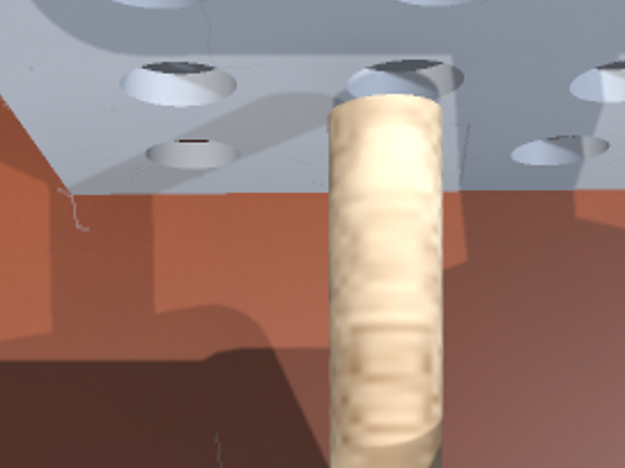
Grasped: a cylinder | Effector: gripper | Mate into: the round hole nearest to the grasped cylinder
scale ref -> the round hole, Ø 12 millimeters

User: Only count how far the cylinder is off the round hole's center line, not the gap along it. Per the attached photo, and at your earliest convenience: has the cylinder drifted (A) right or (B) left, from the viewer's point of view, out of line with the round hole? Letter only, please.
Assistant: B
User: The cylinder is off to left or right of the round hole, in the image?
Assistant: Left
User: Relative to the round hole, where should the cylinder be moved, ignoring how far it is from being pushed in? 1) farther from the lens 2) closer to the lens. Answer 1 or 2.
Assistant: 1
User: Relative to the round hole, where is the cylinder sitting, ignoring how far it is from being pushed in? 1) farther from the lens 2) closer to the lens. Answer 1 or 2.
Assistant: 2
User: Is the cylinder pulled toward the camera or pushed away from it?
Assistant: pulled
